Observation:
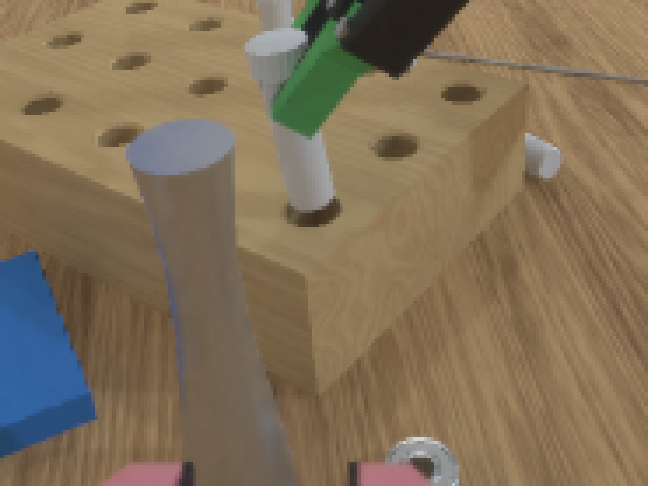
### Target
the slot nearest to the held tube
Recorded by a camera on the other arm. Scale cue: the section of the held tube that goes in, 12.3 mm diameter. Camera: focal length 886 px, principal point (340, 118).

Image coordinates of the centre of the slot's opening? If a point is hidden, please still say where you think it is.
(311, 209)
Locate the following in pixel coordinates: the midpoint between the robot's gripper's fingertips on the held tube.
(287, 100)
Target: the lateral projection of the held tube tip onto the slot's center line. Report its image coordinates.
(311, 202)
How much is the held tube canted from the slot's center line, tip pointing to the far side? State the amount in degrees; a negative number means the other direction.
-1
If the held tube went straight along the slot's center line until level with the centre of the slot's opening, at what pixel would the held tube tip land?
(312, 206)
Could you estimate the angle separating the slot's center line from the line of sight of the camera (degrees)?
55 degrees
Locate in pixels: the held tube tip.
(311, 199)
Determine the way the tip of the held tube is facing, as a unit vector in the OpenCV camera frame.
[0.17, 0.86, 0.47]
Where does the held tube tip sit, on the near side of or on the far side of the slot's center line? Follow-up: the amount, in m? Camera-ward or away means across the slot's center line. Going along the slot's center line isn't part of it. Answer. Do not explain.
far side, 0.0016 m
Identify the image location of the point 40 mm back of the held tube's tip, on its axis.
(280, 64)
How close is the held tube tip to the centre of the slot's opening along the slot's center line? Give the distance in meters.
0.0023 m
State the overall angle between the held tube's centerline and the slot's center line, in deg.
6 degrees
